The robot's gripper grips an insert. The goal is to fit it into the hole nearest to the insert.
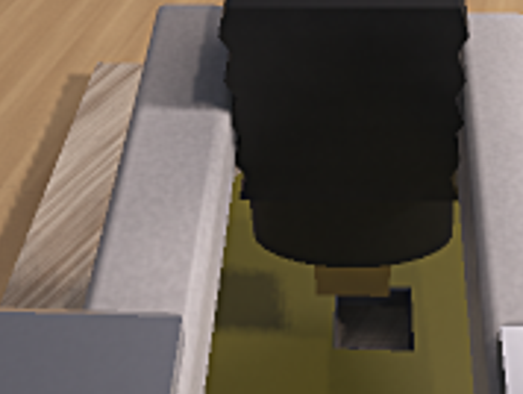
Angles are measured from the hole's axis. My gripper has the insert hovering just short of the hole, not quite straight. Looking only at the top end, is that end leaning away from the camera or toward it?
Toward the camera.
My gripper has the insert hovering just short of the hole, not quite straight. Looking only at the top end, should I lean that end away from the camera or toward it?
Away from the camera.
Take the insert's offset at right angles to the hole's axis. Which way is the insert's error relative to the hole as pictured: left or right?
Left
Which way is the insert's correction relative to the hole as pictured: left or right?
Right
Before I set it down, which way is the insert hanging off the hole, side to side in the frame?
Left
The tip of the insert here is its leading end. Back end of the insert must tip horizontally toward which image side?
Right
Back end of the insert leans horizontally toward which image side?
Left
